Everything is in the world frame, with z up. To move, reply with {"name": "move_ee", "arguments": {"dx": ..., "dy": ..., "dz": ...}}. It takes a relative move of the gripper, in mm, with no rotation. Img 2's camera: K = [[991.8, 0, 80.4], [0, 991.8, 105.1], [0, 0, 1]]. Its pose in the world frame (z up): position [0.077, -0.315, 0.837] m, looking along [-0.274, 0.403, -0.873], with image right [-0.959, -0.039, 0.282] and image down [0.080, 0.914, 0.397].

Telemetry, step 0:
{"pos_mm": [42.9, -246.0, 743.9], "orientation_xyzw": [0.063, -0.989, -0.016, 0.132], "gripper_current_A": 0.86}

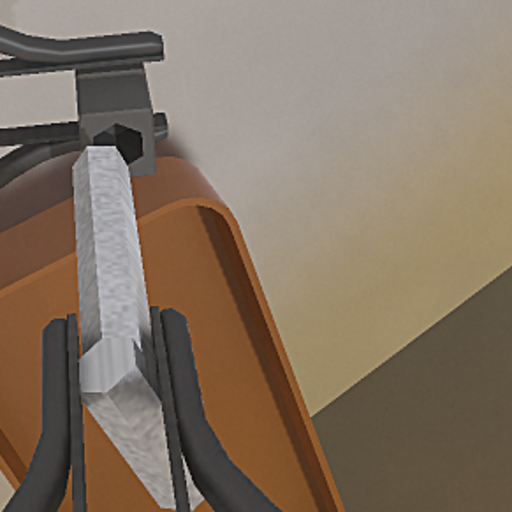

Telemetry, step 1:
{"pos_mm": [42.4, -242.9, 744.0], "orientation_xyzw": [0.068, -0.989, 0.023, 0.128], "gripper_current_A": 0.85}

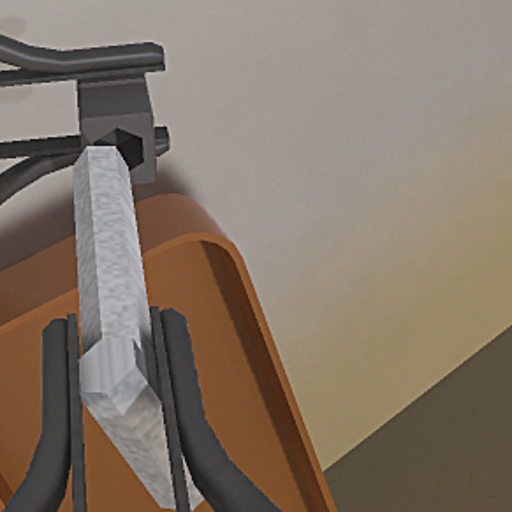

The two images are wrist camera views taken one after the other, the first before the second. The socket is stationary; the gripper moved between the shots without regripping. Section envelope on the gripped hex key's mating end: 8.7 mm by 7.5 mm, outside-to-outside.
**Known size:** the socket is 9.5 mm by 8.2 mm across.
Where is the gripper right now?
[42.4, -242.9, 744.0]
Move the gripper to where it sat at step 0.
{"name": "move_ee", "arguments": {"dx": 0.5, "dy": -3.1, "dz": -0.1}}
